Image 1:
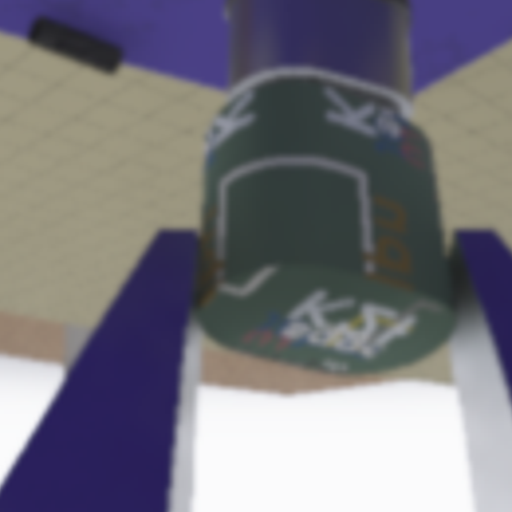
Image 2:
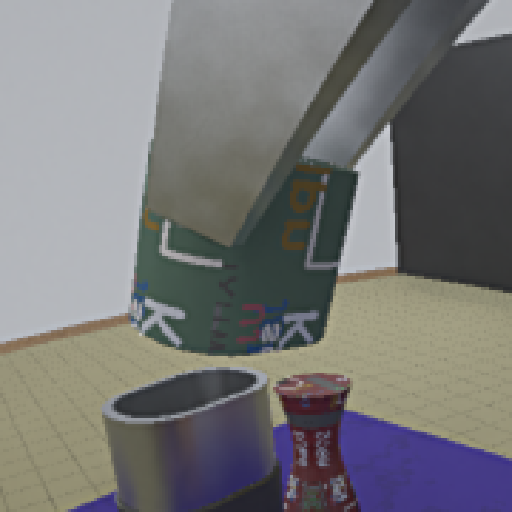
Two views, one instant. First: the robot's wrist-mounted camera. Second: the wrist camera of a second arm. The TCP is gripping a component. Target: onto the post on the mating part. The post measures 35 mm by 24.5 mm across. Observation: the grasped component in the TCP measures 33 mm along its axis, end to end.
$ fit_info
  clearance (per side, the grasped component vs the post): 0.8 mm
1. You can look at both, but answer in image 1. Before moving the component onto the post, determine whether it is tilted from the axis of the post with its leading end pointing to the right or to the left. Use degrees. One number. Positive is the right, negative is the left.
-1
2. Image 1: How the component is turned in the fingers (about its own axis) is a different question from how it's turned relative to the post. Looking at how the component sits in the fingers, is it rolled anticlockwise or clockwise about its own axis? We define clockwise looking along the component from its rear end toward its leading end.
Clockwise
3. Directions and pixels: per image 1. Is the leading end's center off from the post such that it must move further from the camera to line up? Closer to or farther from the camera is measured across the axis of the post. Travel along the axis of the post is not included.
Yes
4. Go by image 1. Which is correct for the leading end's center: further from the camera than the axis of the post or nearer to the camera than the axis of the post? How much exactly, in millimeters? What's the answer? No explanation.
Nearer, 10.7 mm
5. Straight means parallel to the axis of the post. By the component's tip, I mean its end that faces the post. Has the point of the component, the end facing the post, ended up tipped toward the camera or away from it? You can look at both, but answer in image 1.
Away from it
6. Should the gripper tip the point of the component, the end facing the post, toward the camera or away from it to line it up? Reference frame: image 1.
Toward the camera
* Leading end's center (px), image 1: (320, 151)
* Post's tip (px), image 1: (321, 108)
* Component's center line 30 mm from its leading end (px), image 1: (328, 309)
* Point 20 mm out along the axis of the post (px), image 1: (323, 211)
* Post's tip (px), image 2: (185, 391)
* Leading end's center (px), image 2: (229, 324)
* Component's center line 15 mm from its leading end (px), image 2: (242, 248)
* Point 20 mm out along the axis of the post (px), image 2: (172, 293)
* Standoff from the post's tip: 13.1 mm
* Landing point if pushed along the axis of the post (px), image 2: (236, 389)
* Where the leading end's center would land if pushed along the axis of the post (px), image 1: (319, 81)
